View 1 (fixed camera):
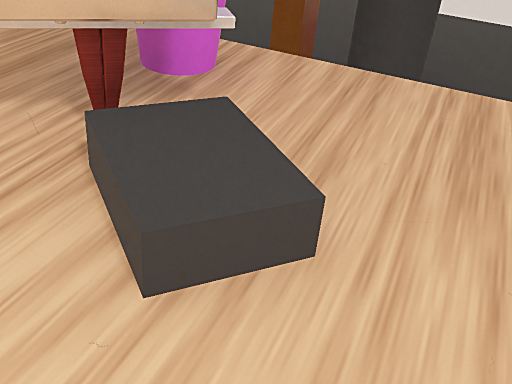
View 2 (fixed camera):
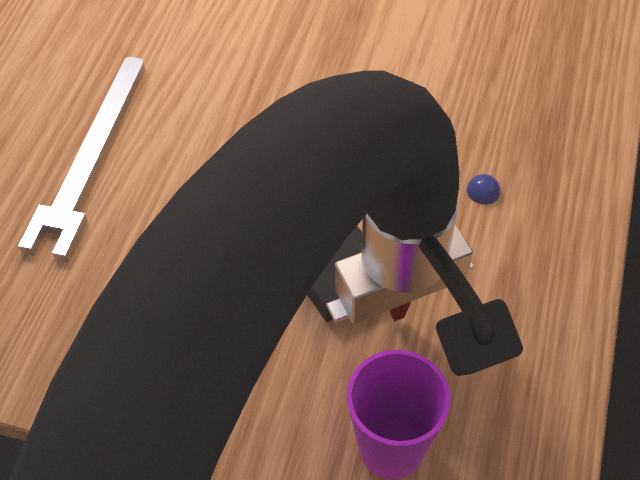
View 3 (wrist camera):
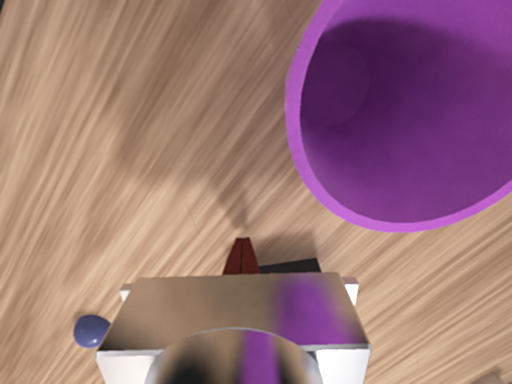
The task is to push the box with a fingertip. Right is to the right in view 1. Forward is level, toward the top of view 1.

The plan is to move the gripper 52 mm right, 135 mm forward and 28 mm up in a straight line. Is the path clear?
No.
